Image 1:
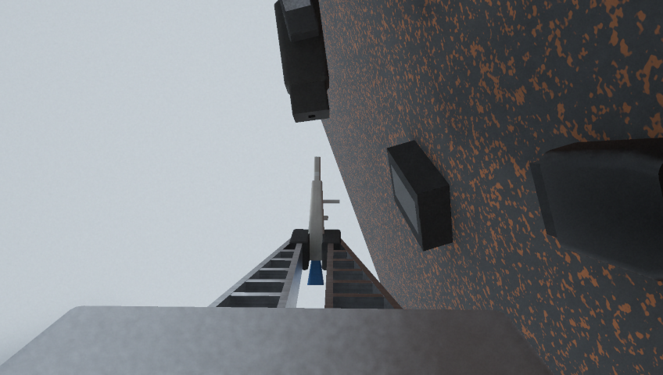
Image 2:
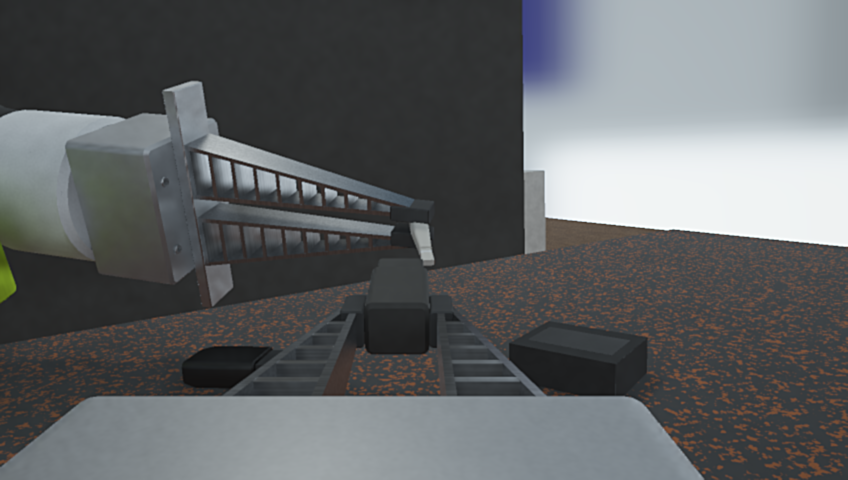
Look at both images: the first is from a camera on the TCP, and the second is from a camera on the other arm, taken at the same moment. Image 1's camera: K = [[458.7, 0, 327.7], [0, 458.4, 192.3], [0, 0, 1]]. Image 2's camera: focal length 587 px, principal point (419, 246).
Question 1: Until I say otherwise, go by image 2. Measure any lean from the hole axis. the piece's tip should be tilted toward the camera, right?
yes
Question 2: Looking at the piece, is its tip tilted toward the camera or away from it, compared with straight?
away
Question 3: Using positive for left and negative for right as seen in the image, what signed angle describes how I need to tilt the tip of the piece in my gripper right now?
6°
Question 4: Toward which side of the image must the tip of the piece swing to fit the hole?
Left
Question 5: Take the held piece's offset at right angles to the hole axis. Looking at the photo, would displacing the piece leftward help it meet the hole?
Yes
